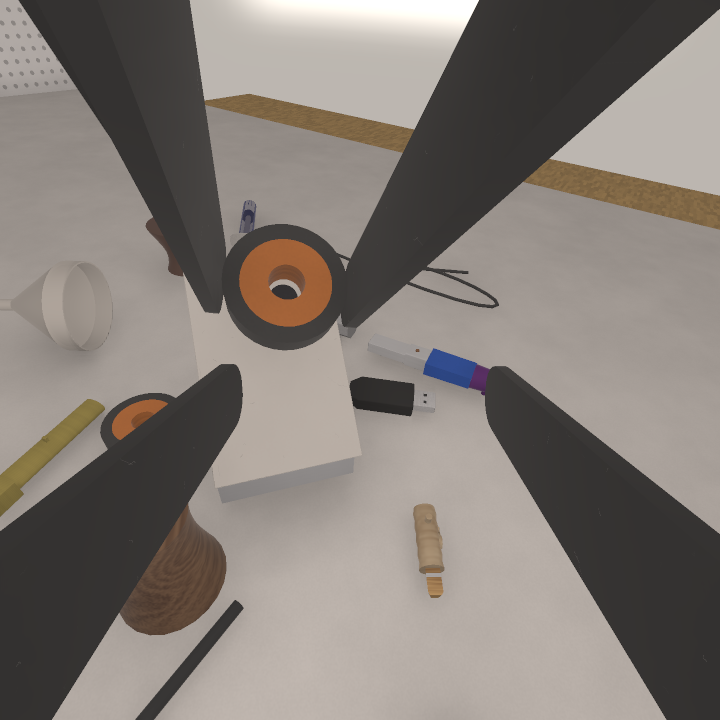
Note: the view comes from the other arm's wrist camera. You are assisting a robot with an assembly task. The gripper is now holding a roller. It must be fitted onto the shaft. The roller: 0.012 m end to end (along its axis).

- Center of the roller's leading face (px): (284, 295)
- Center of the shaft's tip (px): (283, 298)
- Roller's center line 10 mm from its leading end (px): (286, 284)
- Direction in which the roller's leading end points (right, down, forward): [-0.25, 0.16, 0.95]
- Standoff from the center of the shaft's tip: 3.8 mm
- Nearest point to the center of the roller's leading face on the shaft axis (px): (284, 294)
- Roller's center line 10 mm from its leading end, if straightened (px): (286, 284)
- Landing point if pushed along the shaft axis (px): (283, 298)
